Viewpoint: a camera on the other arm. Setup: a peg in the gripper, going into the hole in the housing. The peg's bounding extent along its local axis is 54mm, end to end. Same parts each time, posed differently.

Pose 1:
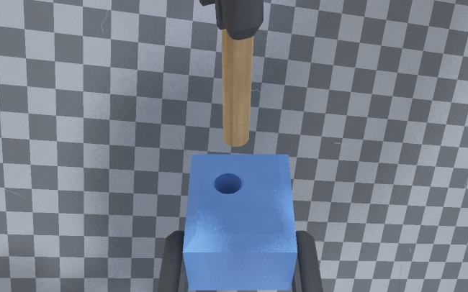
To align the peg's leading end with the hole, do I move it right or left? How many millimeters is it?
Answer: 1.7 mm left
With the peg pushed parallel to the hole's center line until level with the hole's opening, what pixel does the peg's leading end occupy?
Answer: [236, 177]
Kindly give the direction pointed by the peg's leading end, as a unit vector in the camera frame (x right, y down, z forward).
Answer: [-0.02, 0.57, 0.82]

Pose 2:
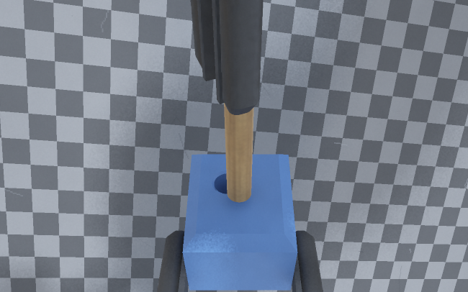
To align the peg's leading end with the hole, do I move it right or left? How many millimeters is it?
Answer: 2.1 mm left
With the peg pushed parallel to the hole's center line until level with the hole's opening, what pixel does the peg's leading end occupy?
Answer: [239, 196]
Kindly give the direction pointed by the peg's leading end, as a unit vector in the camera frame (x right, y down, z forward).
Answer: [0.00, 0.61, 0.79]

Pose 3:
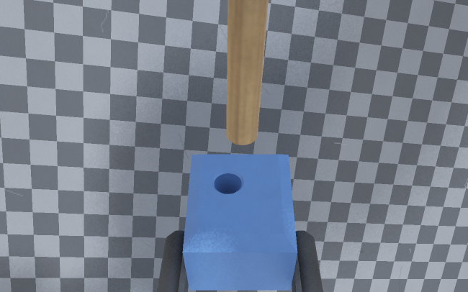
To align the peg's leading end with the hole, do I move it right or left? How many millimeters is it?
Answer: 2.4 mm left
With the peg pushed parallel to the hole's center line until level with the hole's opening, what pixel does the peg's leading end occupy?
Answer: [241, 221]
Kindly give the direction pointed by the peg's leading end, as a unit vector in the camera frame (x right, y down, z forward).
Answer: [-0.03, 0.64, 0.76]

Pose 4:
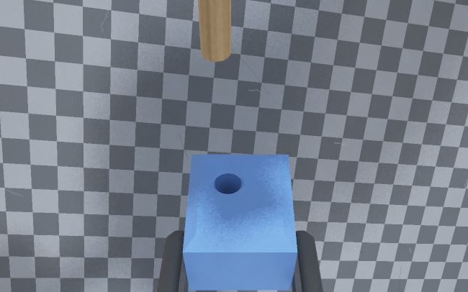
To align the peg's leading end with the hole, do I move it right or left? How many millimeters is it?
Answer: 1.2 mm right
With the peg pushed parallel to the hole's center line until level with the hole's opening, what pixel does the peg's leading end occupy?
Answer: [221, 173]
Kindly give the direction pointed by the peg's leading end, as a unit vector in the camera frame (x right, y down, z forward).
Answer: [-0.02, 0.57, 0.82]

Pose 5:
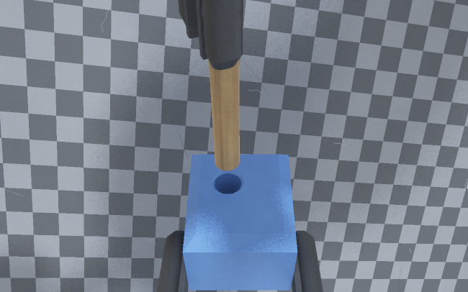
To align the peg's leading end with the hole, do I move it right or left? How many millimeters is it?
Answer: 0.0 mm
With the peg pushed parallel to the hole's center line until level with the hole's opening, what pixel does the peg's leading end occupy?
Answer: [227, 182]
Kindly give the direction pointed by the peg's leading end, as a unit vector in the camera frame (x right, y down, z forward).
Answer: [0.00, 0.61, 0.79]

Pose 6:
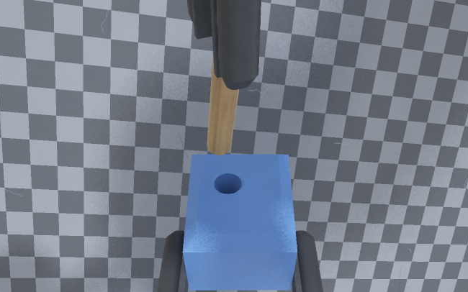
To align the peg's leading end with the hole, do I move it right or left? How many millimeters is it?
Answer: 1.5 mm right
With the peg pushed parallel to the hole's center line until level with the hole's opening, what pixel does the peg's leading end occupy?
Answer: [219, 167]
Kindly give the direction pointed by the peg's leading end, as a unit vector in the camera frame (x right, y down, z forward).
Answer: [-0.10, 0.47, 0.88]

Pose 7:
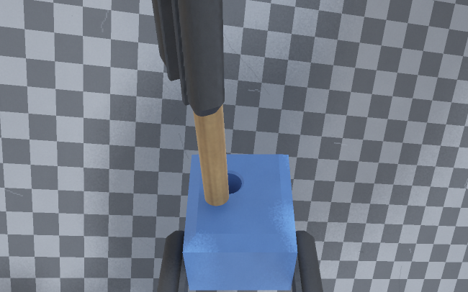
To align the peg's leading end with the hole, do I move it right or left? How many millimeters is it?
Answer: 2.2 mm right
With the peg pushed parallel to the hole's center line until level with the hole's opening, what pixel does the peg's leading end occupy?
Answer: [217, 200]
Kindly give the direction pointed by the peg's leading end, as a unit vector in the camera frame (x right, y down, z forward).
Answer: [0.03, 0.63, 0.78]

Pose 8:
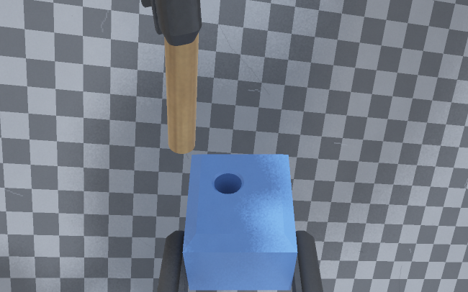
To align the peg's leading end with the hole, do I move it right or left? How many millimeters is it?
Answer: 7.8 mm right
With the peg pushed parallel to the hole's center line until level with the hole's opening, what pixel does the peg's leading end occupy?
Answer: [187, 190]
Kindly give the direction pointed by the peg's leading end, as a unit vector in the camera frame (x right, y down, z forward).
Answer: [-0.10, 0.56, 0.82]
